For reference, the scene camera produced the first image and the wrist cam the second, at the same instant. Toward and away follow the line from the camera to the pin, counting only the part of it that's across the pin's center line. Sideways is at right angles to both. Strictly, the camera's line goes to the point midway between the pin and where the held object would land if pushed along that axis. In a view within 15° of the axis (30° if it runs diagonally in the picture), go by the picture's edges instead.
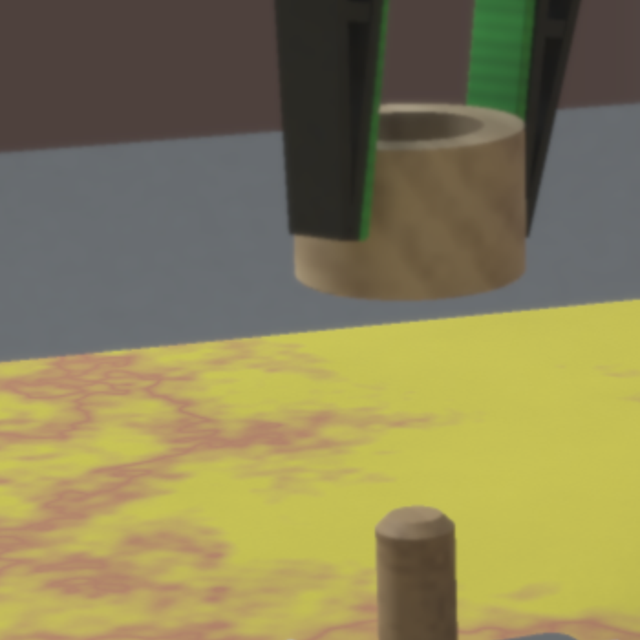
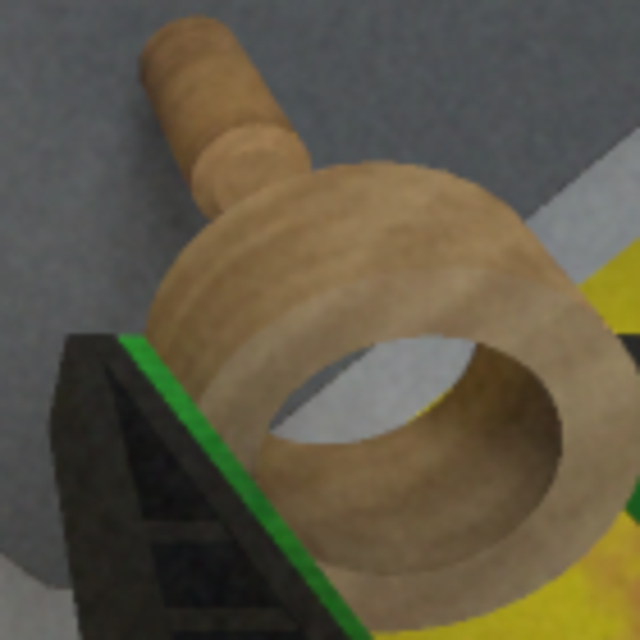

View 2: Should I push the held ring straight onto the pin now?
Yes. It's lined up and straight, so slide it straight on.
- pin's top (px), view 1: (414, 514)
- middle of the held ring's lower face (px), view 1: (411, 272)
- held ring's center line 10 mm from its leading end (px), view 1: (409, 179)
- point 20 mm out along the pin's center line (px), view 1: (410, 332)
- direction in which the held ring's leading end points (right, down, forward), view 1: [0.01, 0.98, 0.22]
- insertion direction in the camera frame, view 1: [0.01, 0.98, 0.21]
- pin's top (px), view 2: (254, 184)
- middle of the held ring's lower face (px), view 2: (341, 337)
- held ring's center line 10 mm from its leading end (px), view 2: (381, 412)
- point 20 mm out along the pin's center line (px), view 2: (314, 294)
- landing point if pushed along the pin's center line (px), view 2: (258, 184)
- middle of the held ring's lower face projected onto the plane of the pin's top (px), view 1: (416, 513)
